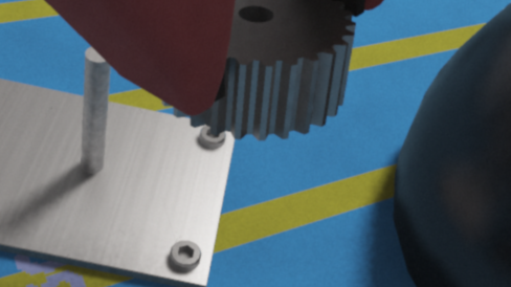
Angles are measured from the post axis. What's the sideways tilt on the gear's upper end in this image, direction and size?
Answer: Left, 6°

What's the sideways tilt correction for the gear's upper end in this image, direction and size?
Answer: Right, 6°

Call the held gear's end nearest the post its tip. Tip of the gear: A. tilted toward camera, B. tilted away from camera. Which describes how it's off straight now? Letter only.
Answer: A

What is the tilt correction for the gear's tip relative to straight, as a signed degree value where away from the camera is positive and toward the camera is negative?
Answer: +9°

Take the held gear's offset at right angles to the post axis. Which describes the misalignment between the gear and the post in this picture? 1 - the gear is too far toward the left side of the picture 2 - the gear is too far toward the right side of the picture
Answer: 2

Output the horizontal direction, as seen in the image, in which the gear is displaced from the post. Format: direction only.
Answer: right

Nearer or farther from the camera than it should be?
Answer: nearer

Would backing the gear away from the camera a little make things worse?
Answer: No
